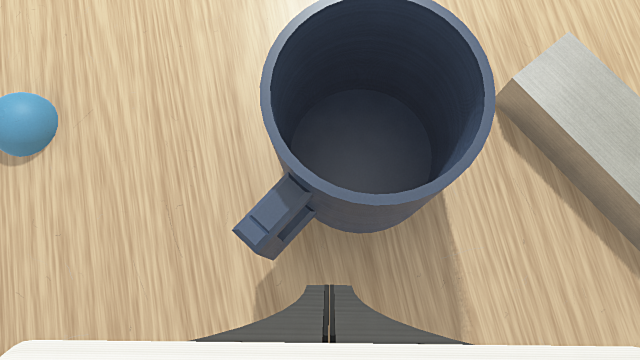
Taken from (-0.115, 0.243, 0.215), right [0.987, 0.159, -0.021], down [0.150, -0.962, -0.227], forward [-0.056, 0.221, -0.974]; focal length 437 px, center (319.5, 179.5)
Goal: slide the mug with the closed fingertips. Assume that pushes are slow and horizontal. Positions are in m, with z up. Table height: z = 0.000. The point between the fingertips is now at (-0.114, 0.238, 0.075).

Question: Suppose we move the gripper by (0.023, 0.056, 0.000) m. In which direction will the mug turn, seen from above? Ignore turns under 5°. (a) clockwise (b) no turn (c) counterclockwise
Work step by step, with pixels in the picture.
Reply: The push goes from (329, 298) to (424, 137).
In the picture, it goes mostly up.
The center of mass is at (356, 145). Projected to the push's height, it's at (363, 108).
The push's line passes right of the center of mass.
Pushing up, right of the center of mass, turns it counterclockwise.
Answer: c
